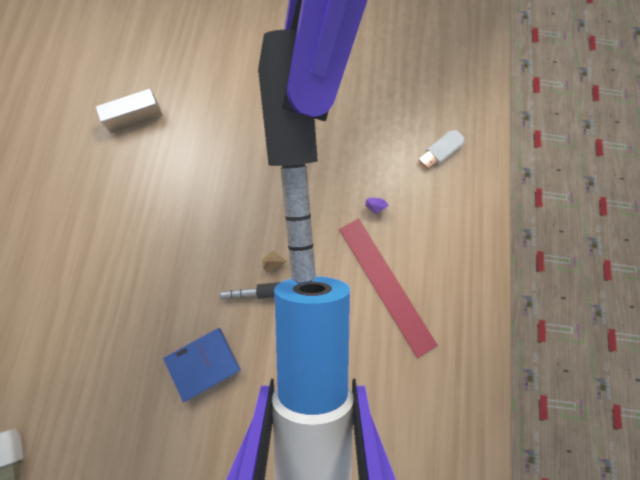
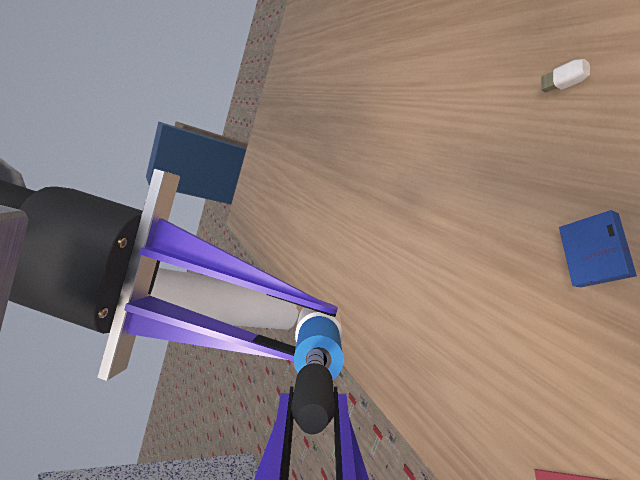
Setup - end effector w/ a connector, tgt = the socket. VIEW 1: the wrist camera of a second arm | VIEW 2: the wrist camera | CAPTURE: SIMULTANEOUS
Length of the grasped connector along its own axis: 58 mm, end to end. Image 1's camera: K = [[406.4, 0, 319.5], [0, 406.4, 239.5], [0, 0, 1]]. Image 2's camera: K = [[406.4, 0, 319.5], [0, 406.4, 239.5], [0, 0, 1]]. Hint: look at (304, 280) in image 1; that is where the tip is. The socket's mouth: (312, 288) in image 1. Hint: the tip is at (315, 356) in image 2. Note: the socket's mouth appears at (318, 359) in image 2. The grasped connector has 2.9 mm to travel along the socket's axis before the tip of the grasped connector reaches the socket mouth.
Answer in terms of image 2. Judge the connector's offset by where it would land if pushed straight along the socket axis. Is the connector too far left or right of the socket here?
left
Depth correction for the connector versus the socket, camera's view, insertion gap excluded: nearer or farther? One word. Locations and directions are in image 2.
farther
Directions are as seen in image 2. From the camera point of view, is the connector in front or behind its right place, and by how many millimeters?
In front, 2.5 mm
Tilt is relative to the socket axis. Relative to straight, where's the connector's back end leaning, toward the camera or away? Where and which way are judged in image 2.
It's leaning toward the camera.
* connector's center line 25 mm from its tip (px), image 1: (295, 183)
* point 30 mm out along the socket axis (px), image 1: (311, 173)
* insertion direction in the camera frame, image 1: [0.00, 0.97, 0.24]
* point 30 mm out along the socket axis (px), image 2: (318, 392)
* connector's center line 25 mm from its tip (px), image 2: (314, 376)
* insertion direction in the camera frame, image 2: [0.00, -0.07, 1.00]
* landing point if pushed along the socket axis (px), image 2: (315, 353)
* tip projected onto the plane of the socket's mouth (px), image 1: (304, 291)
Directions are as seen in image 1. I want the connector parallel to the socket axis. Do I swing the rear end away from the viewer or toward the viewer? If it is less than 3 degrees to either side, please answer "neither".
neither
